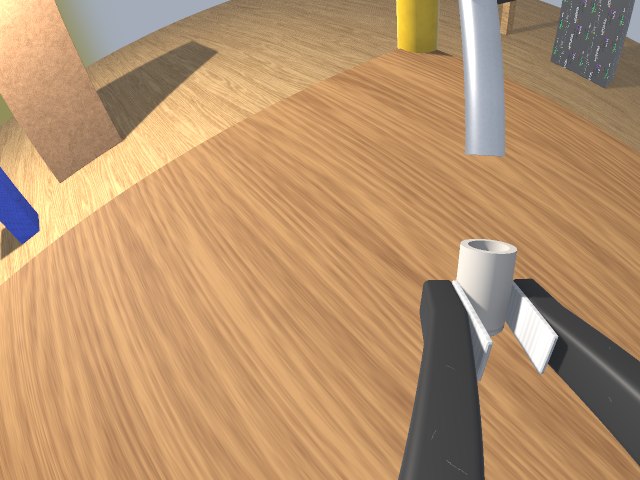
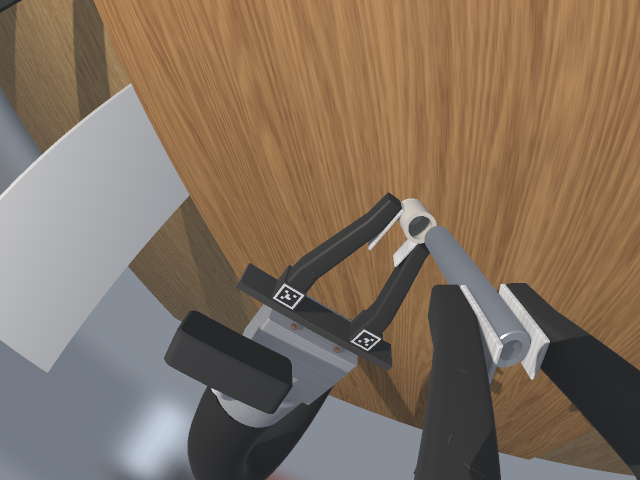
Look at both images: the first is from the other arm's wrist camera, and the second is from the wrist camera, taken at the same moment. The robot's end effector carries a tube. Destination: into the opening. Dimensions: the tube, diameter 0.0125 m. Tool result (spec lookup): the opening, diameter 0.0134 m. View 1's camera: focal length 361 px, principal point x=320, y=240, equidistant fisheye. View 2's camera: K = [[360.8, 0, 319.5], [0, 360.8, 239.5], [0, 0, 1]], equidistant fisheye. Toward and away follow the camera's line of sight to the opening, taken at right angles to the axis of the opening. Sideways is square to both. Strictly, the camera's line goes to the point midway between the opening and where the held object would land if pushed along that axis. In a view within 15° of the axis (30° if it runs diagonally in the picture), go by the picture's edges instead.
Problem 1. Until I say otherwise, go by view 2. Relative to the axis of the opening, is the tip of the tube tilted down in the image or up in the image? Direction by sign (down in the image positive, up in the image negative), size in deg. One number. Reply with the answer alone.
+1

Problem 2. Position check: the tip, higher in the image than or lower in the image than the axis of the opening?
higher

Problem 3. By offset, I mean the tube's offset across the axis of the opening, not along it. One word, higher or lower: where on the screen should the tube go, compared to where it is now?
lower

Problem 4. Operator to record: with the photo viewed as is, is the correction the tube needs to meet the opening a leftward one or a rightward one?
Leftward
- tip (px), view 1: x=485, y=155
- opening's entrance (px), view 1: x=488, y=245
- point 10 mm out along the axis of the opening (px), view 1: x=492, y=213
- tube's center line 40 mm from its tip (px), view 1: x=480, y=30
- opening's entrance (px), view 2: x=420, y=227
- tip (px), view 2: x=437, y=238
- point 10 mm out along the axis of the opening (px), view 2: x=424, y=234
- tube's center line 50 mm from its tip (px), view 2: x=473, y=291
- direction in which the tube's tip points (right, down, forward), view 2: [0.04, -0.36, 0.93]
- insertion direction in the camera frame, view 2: [0.03, -0.38, 0.93]
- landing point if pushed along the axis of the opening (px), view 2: x=423, y=219
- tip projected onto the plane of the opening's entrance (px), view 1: x=478, y=241
